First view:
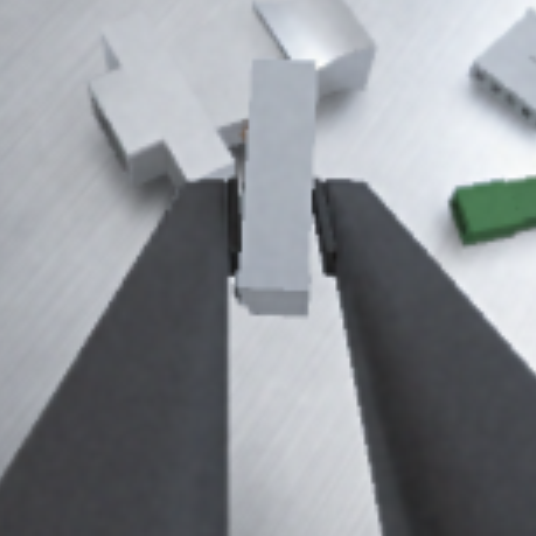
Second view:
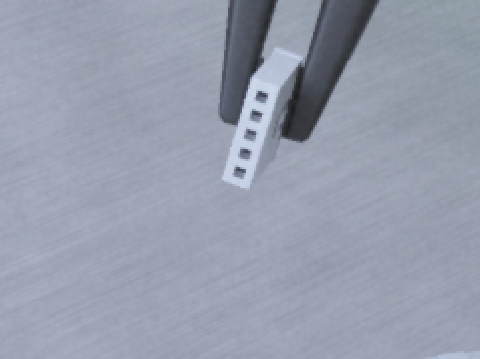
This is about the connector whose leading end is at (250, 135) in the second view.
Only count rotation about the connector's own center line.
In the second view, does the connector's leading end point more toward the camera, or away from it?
Toward

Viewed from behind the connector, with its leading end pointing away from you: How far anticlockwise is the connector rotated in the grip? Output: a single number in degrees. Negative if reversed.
4
